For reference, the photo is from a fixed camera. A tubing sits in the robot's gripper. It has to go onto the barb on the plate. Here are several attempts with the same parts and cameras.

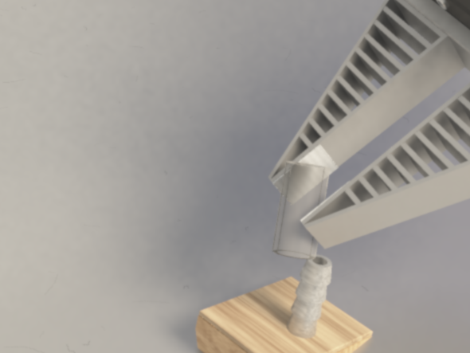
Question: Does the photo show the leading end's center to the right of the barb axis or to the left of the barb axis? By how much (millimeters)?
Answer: 9 mm left
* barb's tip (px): [319, 260]
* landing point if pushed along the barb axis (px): [291, 261]

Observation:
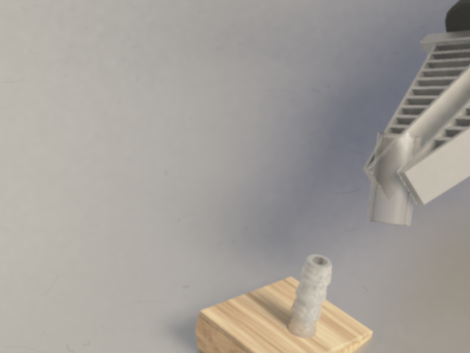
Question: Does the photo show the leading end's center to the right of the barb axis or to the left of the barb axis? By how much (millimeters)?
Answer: 18 mm right
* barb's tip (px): [319, 260]
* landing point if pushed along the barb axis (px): [378, 255]

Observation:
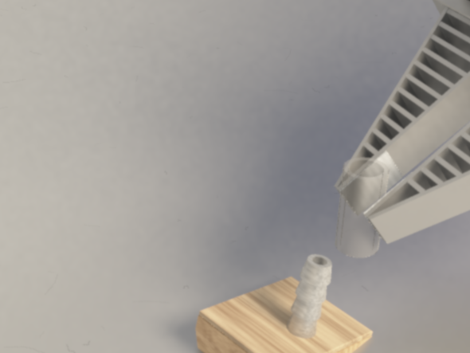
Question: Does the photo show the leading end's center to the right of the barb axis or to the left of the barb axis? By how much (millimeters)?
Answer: 10 mm right
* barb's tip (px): [319, 260]
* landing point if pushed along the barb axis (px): [352, 260]

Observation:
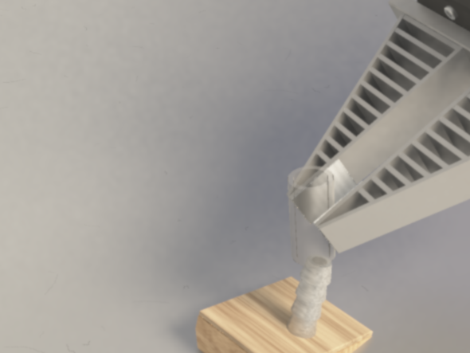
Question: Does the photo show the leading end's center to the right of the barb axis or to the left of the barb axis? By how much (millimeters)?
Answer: 3 mm left
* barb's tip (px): [319, 260]
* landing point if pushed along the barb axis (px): [311, 261]

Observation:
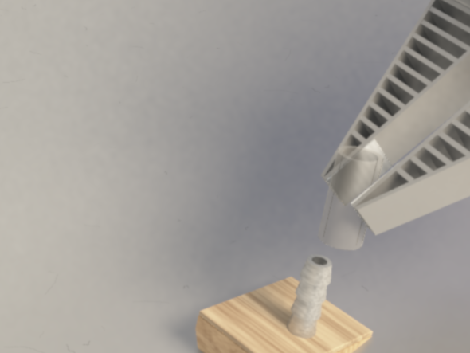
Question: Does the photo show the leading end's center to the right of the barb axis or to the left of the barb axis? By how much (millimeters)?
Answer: 5 mm right
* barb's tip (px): [319, 260]
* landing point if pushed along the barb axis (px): [331, 271]

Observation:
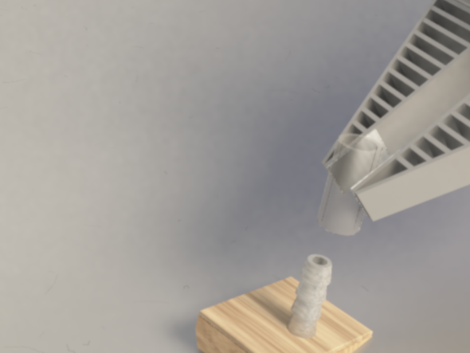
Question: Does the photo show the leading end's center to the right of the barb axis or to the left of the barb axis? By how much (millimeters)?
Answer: 3 mm right
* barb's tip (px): [319, 260]
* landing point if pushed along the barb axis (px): [329, 256]

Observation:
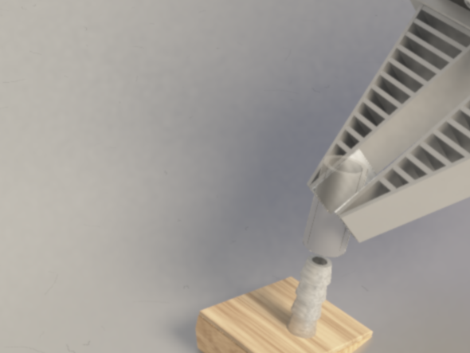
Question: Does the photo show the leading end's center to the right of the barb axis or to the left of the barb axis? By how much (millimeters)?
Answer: 0 mm
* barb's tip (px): [319, 260]
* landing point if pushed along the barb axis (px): [319, 260]

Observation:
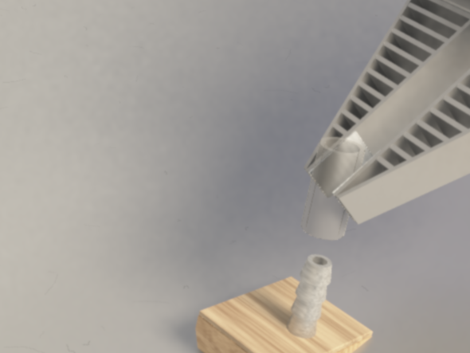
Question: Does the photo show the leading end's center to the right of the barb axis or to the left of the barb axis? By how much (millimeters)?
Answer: 2 mm left
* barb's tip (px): [319, 260]
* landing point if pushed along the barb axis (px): [313, 261]
